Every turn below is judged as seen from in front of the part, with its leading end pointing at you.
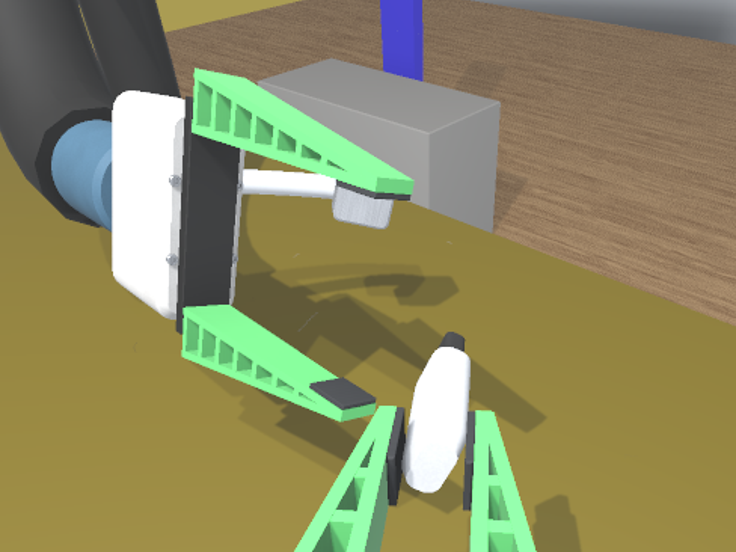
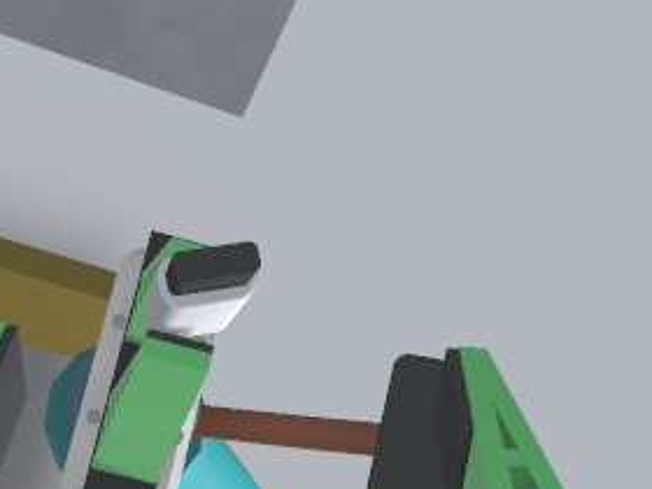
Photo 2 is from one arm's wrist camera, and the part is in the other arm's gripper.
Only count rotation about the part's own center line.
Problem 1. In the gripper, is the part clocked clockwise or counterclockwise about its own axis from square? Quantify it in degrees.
24° counterclockwise
